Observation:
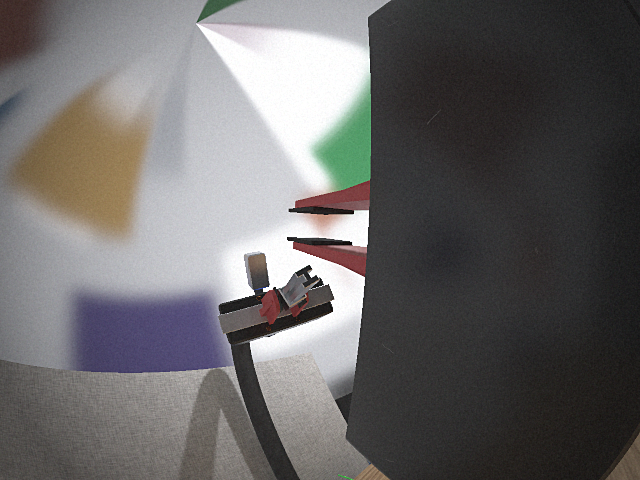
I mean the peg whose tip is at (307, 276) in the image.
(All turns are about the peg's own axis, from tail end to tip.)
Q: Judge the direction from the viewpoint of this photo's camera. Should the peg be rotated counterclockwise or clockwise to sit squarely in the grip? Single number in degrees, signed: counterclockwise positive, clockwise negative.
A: -14
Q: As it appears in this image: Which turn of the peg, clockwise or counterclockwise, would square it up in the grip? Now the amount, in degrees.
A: 14° clockwise
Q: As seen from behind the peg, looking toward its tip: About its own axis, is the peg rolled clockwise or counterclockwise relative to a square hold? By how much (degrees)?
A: 14° clockwise
